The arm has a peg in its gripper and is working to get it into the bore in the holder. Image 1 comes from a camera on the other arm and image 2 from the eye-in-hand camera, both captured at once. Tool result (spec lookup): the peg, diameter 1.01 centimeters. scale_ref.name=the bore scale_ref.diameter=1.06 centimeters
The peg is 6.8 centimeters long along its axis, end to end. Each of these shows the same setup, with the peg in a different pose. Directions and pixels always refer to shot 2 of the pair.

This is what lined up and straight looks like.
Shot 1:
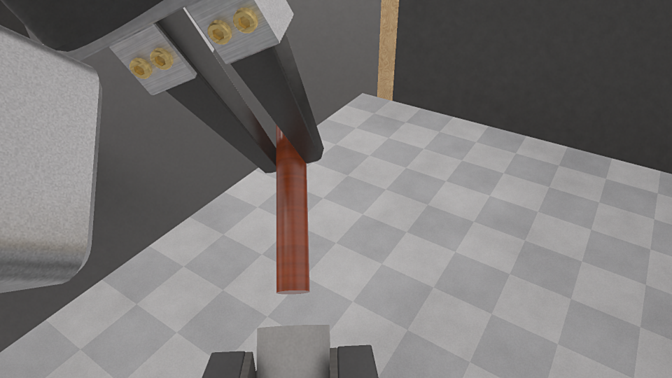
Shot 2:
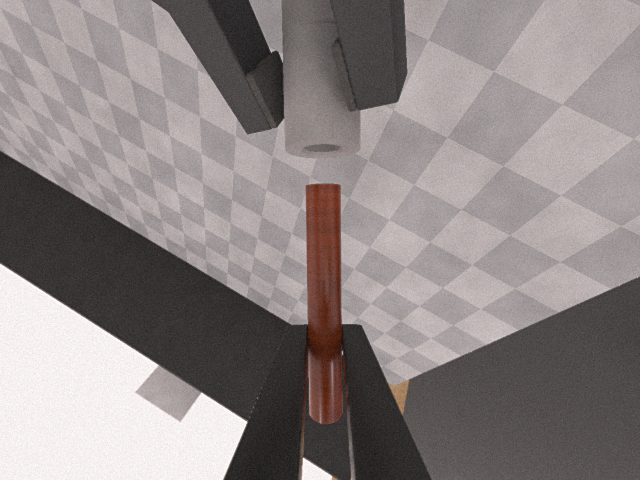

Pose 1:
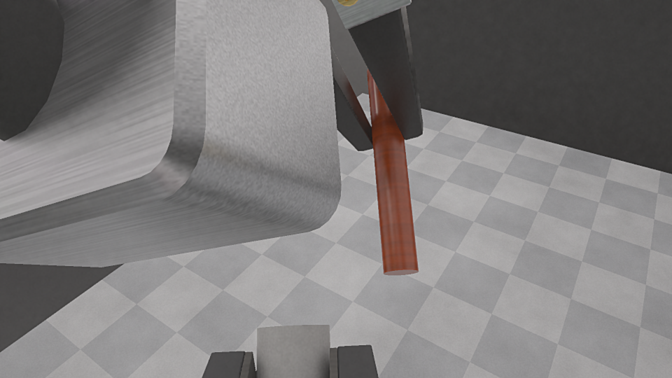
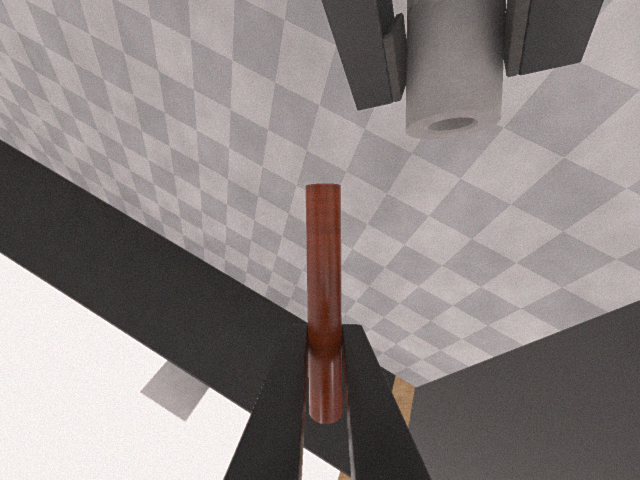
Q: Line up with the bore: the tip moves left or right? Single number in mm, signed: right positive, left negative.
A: 32.7

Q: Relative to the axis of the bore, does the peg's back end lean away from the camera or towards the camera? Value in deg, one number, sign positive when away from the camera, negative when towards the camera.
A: 0

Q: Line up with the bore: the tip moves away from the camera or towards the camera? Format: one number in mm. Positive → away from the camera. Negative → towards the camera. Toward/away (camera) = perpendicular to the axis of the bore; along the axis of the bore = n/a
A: -0.9
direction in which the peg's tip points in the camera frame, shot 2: [-0.01, -1.00, -0.08]

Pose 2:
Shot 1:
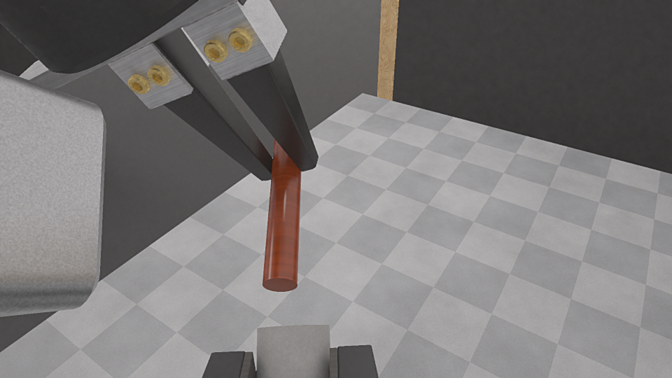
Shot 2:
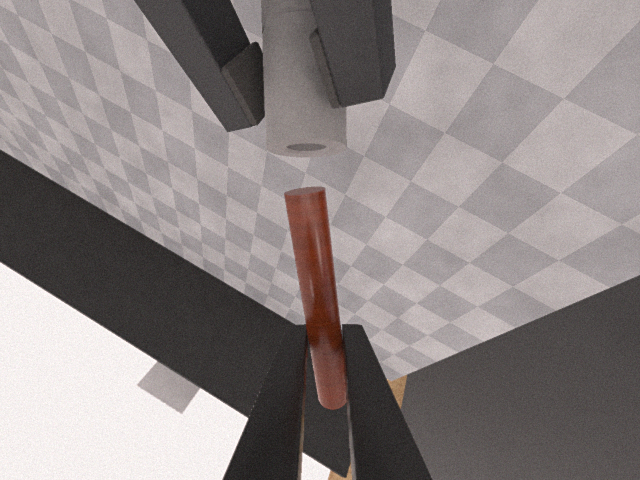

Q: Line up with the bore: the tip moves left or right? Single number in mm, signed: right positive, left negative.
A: 0.7

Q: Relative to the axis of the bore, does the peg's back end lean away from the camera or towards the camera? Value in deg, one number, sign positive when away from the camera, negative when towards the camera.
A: 14

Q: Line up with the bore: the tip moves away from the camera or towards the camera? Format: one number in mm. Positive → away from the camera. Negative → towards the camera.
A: 7.2
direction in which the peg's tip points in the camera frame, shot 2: [-0.12, -0.93, -0.35]

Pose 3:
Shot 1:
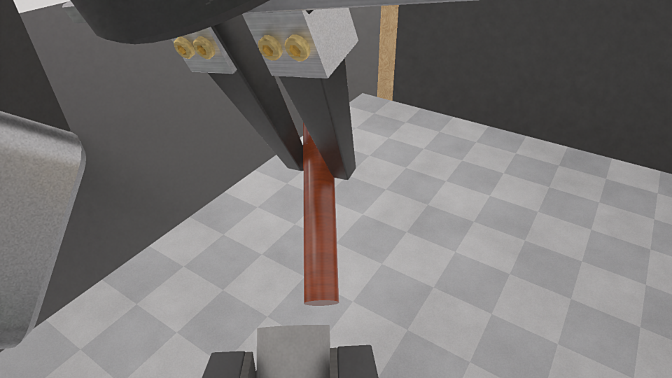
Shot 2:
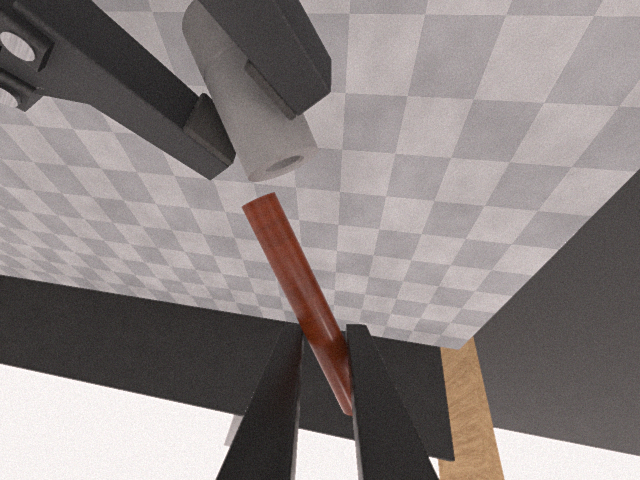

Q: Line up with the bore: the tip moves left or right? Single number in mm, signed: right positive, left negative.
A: 10.3

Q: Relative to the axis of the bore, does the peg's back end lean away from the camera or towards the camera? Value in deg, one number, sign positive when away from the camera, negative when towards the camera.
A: 3
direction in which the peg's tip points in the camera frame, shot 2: [-0.42, -0.90, -0.13]
